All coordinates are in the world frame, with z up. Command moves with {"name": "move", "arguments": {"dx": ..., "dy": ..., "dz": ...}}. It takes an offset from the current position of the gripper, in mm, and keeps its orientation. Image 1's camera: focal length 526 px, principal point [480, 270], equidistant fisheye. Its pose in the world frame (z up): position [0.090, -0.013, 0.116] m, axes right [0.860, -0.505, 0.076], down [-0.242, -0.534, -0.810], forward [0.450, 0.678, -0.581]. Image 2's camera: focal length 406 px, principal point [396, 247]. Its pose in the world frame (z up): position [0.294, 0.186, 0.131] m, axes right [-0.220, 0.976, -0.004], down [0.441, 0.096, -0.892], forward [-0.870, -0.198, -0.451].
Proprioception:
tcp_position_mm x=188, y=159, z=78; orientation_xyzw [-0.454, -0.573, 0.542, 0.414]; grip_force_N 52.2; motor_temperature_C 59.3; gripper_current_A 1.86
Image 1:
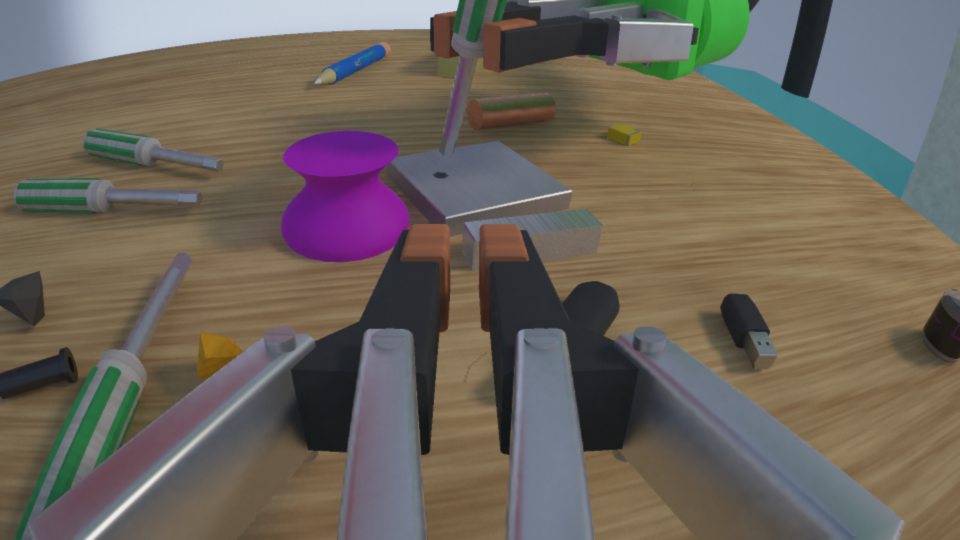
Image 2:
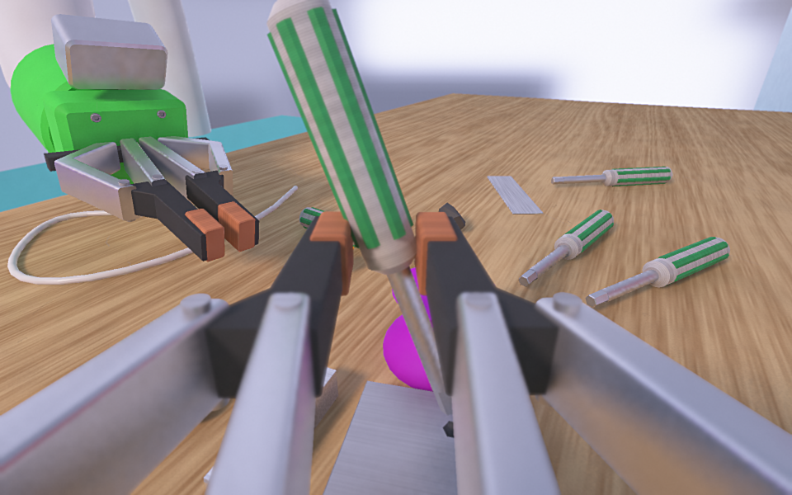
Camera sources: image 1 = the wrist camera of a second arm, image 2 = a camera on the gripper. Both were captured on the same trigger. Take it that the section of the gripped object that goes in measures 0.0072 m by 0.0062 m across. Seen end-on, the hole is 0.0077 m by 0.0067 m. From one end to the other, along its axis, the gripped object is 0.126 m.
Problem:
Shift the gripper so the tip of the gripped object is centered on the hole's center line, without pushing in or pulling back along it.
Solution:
{"name": "move", "arguments": {"dx": -2, "dy": 1, "dz": 0}}
